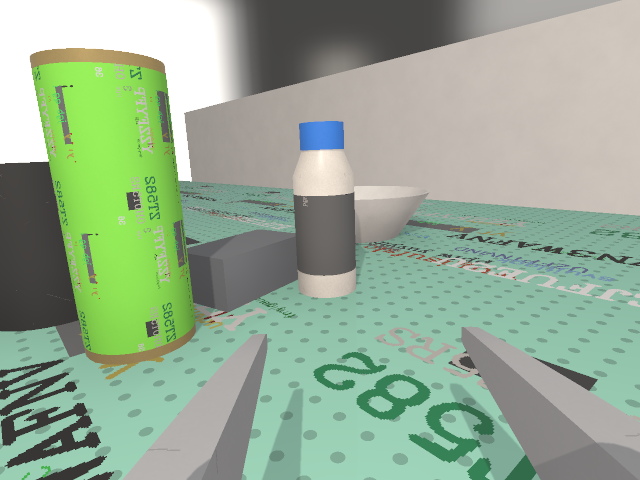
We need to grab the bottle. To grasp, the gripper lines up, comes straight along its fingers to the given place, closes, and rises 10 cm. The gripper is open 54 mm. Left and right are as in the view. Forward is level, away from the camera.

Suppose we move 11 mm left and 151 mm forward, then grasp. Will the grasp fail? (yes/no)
no

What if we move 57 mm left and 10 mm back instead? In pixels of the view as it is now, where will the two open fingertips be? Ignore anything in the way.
(40, 366) and (252, 359)
